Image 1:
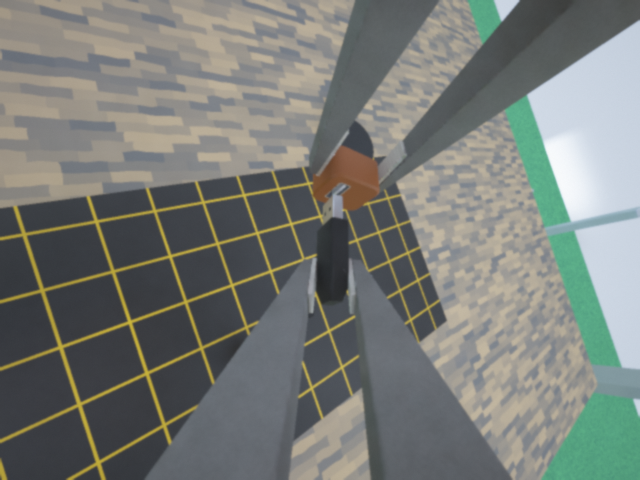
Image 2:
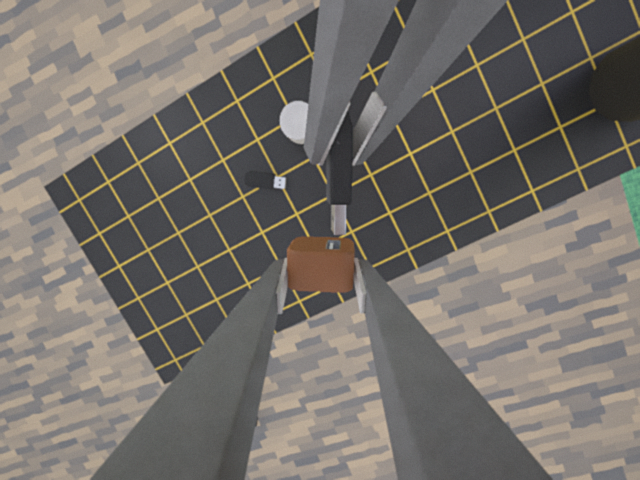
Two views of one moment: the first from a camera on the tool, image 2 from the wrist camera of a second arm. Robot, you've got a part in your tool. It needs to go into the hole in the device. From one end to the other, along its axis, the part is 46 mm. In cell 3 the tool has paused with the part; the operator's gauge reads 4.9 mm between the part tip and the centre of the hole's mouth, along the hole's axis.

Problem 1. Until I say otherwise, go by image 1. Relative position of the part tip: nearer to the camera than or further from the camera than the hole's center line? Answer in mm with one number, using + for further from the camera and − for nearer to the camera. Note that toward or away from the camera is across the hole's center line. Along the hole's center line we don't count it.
0
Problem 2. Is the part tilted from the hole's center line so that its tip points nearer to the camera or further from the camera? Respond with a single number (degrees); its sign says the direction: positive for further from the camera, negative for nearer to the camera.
-2.9
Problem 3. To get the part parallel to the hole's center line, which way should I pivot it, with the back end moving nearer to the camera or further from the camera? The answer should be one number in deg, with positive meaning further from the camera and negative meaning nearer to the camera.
-2.9
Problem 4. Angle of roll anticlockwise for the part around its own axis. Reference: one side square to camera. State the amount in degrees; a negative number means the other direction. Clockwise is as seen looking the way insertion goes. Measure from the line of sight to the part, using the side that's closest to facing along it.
-23.8
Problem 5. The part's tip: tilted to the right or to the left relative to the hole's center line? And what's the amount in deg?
0.6 deg right
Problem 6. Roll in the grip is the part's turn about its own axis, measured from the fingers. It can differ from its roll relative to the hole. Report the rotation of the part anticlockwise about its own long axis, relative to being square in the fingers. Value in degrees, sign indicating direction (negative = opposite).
-23.8
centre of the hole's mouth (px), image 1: (337, 191)
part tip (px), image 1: (332, 201)
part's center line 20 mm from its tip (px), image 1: (331, 242)
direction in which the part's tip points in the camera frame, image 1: [0.02, -0.93, 0.36]
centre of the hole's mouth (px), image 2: (333, 244)
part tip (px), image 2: (338, 232)
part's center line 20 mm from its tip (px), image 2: (338, 182)
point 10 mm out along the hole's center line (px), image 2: (334, 220)
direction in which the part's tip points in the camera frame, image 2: [0.01, 0.97, 0.23]
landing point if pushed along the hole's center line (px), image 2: (337, 243)
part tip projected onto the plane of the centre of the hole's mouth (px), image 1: (332, 192)
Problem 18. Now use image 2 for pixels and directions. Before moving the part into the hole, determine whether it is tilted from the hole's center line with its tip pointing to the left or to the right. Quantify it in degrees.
1.1 deg right
